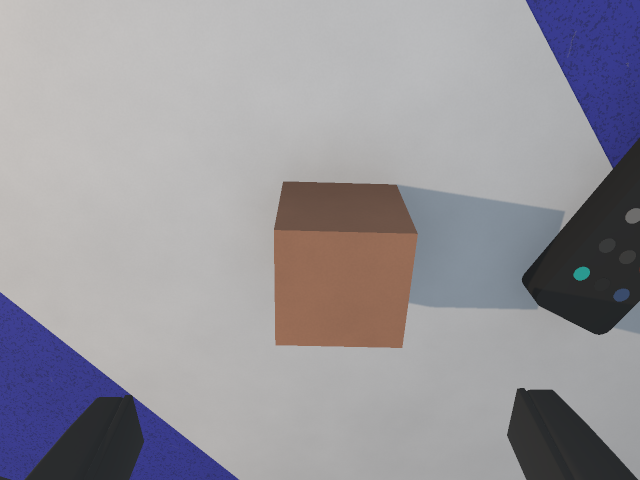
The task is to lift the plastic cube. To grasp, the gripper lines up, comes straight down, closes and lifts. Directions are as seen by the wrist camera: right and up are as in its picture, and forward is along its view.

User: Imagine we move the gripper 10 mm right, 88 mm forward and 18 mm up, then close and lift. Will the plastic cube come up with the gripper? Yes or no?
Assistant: Yes

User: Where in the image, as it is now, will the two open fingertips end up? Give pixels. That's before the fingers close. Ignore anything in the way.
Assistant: [236, 303] and [454, 299]

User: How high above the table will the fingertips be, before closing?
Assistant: 25 mm

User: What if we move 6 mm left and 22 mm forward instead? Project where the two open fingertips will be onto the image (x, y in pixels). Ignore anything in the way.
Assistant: [145, 391] and [461, 385]

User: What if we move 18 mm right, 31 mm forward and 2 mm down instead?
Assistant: [232, 387] and [530, 381]
